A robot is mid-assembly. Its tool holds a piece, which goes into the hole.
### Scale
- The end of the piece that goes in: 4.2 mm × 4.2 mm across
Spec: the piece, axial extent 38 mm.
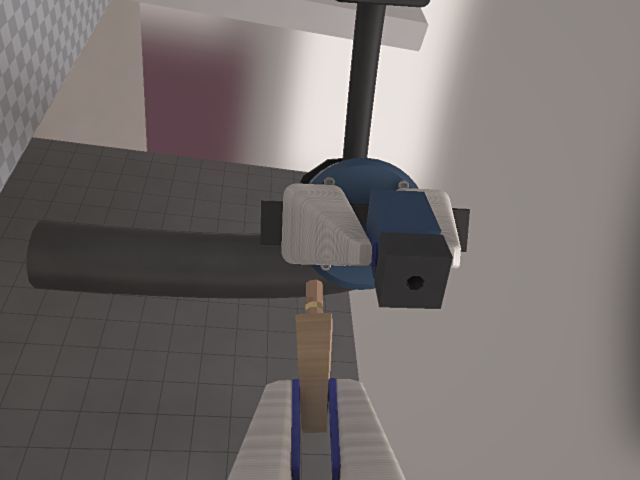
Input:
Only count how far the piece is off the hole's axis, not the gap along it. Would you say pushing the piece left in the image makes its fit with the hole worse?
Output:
Yes

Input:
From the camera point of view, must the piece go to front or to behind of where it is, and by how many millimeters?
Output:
To behind, 6 mm

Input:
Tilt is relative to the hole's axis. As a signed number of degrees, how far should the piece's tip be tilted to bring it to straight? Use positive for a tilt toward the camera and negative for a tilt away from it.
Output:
-18°

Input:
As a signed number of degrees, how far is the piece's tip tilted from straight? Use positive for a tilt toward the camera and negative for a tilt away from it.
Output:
+18°

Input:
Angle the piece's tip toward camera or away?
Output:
away

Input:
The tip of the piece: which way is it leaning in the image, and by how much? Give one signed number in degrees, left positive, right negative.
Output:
-4°

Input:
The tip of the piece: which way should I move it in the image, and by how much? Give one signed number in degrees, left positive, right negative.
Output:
4°
